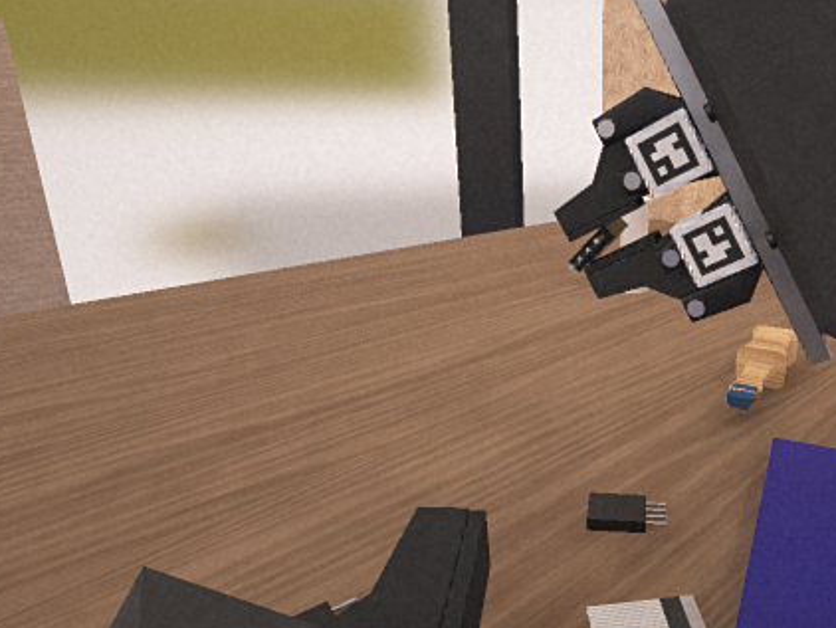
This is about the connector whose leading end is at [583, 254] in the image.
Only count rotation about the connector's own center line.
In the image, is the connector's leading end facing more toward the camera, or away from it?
Toward

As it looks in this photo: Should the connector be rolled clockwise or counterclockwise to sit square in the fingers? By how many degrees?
19° clockwise
